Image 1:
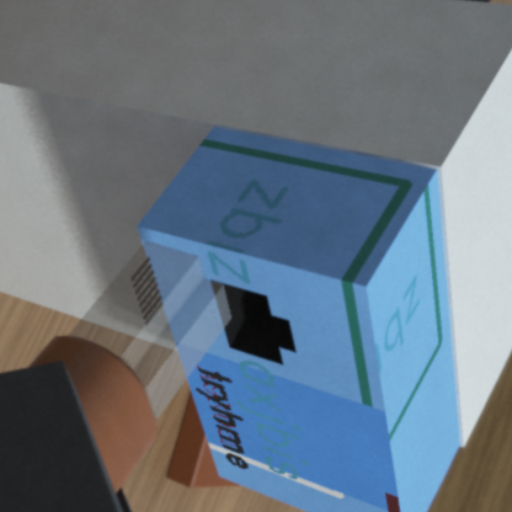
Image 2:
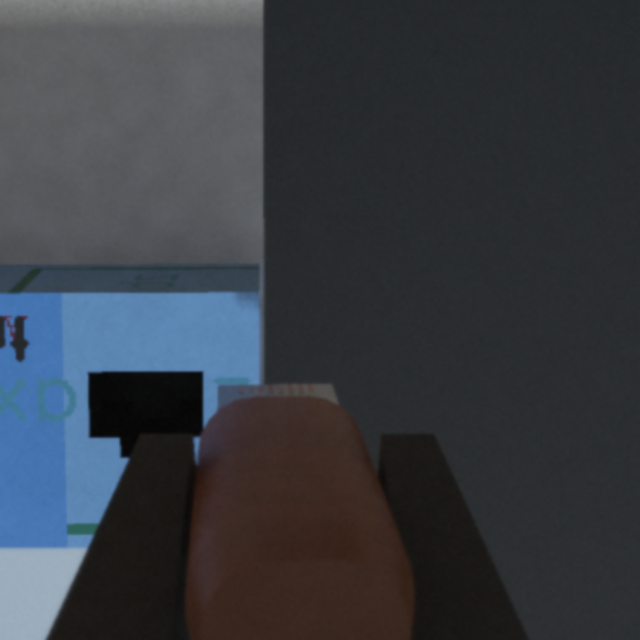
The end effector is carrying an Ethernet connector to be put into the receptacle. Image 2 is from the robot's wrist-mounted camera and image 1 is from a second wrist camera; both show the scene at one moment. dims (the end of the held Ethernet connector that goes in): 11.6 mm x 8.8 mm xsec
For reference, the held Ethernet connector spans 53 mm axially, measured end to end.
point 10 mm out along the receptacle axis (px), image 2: (137, 431)
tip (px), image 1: (184, 285)
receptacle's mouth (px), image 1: (247, 322)
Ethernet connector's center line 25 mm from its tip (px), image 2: (285, 493)
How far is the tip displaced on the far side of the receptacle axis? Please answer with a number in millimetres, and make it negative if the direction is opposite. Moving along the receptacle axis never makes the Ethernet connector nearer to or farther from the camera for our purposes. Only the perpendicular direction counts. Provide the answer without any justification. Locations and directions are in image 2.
-3.0
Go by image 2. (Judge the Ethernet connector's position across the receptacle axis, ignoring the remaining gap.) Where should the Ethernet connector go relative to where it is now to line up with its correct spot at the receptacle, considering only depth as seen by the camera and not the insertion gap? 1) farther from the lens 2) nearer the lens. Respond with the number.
1
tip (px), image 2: (275, 415)
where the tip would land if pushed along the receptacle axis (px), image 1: (218, 238)
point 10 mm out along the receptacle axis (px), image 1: (205, 385)
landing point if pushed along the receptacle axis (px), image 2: (274, 395)
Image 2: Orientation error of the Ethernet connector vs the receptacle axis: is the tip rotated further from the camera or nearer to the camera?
further
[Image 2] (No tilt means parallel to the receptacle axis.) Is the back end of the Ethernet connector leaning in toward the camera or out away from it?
toward
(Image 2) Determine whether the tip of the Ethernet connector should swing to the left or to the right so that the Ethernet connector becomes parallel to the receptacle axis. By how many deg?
1.2 deg right
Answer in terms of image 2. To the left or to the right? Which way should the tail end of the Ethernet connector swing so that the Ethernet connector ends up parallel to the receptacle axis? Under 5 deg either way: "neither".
neither
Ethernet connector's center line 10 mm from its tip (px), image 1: (133, 351)
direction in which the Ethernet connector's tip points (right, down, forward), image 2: [-0.04, -0.11, 0.99]
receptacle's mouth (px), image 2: (145, 404)
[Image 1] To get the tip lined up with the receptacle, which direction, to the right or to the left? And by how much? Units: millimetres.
8.1 mm right
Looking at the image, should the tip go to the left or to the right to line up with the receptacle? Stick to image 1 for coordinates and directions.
right
